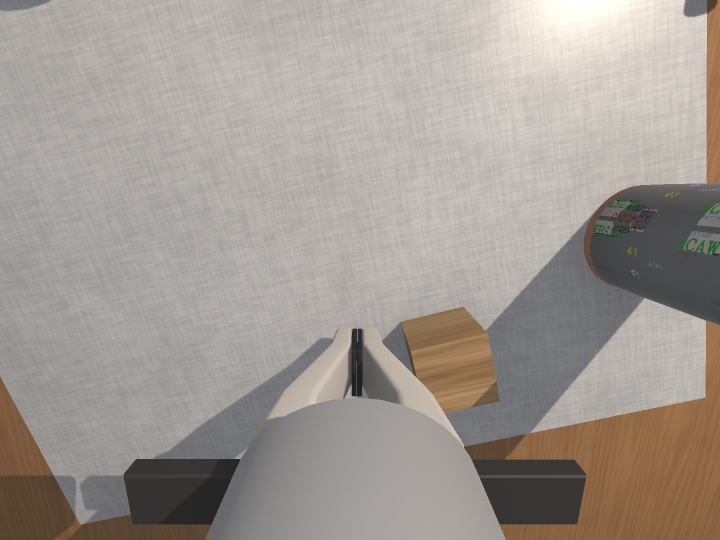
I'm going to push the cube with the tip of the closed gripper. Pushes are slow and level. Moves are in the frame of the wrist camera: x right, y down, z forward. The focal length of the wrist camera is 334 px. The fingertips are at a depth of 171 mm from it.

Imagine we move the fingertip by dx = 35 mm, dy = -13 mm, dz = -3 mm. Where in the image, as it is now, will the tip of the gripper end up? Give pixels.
[425, 323]

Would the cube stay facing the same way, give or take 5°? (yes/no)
no
